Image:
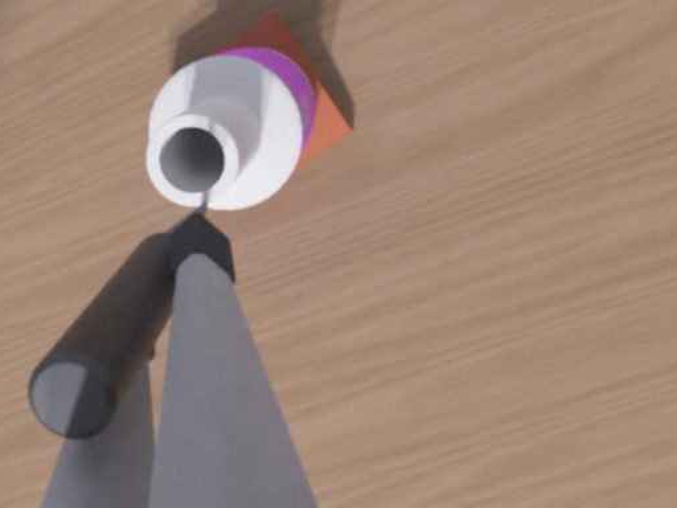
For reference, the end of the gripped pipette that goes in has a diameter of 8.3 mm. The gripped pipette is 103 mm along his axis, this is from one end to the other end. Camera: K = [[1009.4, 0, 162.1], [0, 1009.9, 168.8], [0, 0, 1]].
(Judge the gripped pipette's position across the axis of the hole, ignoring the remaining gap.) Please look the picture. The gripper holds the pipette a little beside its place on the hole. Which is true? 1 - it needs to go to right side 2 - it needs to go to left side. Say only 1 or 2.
2
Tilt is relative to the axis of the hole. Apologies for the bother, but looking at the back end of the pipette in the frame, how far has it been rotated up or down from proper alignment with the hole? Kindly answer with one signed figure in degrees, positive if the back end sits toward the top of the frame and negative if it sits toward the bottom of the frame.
-2°
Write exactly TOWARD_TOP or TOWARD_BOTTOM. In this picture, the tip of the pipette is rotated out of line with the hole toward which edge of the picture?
TOWARD_TOP
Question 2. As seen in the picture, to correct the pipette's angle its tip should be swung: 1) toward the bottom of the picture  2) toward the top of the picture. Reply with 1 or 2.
1
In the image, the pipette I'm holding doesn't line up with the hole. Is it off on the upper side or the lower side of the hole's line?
lower
